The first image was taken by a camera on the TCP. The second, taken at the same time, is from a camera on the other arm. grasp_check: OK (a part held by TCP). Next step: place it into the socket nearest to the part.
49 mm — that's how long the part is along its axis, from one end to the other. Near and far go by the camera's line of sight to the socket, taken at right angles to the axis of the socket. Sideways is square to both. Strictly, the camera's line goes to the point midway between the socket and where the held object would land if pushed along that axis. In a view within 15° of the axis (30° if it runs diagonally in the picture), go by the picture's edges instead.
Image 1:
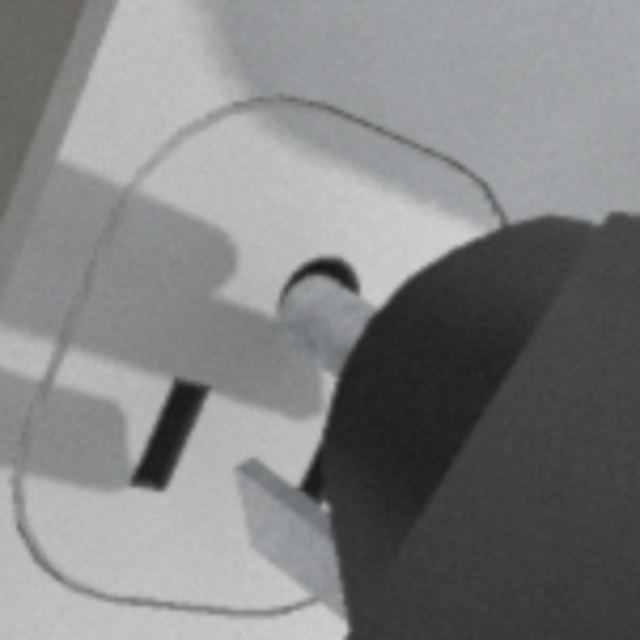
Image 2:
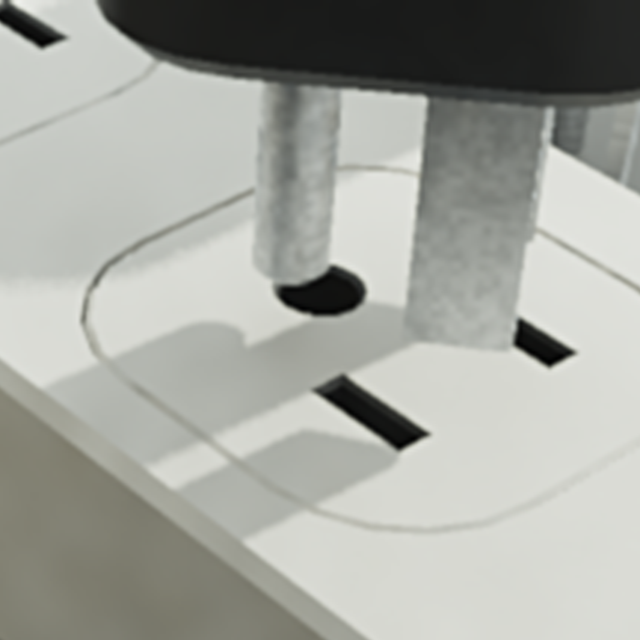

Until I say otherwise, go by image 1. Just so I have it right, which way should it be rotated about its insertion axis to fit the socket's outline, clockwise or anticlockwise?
Clockwise
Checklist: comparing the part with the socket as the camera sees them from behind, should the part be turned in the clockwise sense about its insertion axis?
Yes
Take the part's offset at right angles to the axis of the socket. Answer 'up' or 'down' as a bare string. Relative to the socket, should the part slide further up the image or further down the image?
down
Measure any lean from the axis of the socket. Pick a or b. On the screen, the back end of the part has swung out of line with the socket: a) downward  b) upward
b
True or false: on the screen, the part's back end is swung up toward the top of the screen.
True
